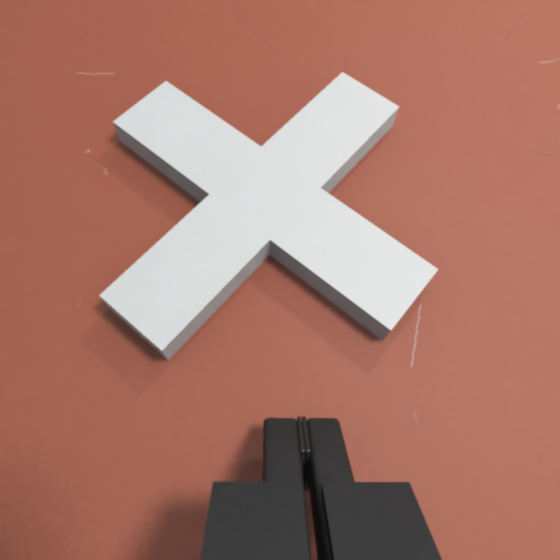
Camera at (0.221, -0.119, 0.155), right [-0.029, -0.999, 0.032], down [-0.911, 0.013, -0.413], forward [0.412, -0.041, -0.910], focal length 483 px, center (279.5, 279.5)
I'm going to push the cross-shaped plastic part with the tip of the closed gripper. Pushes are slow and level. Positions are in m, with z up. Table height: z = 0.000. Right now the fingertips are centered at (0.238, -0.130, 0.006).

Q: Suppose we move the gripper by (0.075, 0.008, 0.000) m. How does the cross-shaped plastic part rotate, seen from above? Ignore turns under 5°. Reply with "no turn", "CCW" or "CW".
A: no turn

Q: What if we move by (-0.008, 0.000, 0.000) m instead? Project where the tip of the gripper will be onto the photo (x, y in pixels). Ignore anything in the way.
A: (302, 464)

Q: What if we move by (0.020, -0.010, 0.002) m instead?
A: (329, 367)

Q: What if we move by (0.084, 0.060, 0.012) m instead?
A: (115, 176)

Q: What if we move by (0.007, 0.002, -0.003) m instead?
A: (293, 413)
